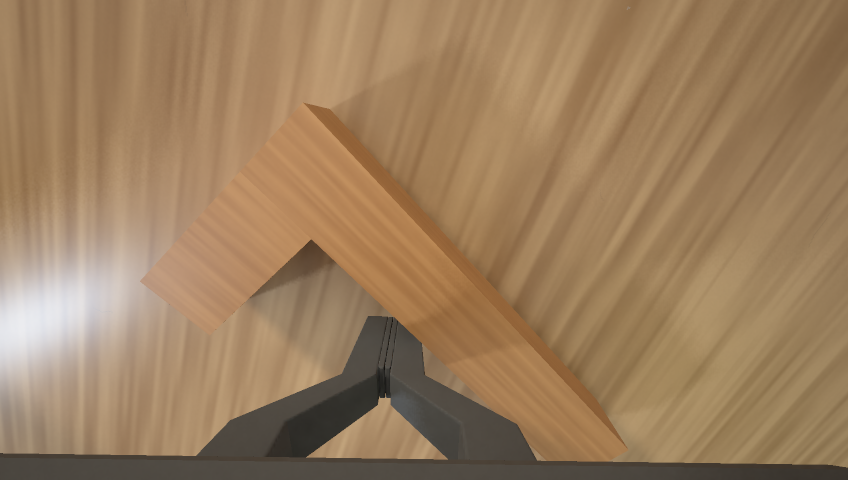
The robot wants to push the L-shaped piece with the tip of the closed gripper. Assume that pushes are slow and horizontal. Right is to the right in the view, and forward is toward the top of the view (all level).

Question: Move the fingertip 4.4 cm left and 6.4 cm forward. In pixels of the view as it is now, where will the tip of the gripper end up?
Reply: (224, 127)

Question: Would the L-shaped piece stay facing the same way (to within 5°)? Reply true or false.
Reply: false

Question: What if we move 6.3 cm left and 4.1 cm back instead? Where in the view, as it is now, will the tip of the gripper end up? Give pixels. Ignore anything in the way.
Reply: (229, 423)
